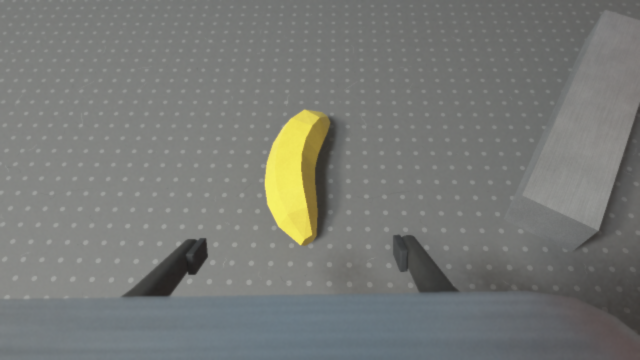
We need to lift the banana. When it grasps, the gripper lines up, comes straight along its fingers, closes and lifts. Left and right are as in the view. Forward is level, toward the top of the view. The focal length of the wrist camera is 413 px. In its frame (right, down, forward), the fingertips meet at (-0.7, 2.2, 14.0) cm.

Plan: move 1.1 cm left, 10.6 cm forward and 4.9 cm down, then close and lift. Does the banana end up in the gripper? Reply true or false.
false

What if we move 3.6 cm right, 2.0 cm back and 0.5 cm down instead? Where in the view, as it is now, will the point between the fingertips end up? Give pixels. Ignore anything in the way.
(410, 307)

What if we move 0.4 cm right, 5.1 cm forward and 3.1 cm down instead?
(316, 170)

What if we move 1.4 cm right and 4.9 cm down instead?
(339, 289)

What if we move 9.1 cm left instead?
(35, 248)
